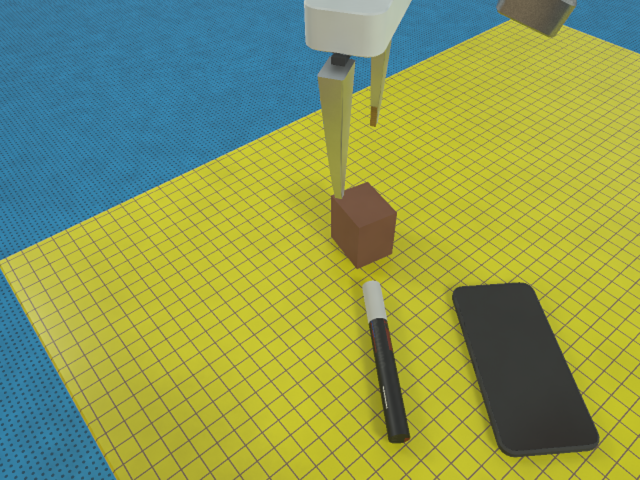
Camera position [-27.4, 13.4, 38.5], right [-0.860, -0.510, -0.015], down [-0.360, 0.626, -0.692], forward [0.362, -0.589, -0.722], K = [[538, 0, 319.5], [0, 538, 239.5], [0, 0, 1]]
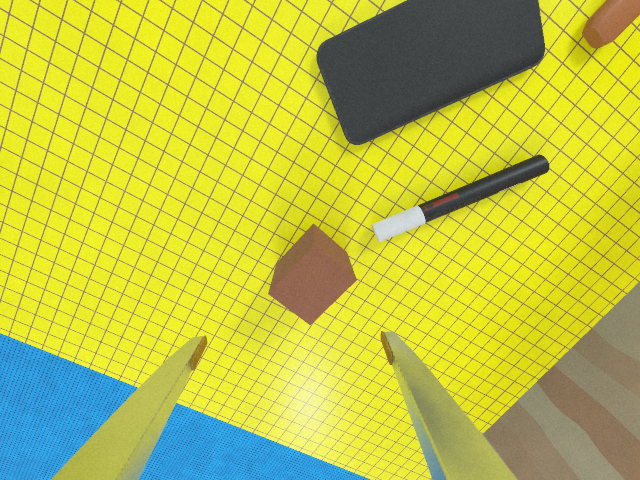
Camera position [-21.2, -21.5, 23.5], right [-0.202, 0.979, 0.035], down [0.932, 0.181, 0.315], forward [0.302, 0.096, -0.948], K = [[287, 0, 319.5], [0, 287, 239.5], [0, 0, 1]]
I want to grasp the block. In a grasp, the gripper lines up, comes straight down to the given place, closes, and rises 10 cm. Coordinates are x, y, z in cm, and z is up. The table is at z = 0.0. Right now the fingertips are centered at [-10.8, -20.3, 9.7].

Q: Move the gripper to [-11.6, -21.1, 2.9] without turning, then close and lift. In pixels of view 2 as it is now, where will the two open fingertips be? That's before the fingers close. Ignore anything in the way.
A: [227, 272] and [353, 270]

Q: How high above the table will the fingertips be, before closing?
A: 2.9 cm

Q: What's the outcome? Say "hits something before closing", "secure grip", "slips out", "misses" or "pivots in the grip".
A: secure grip
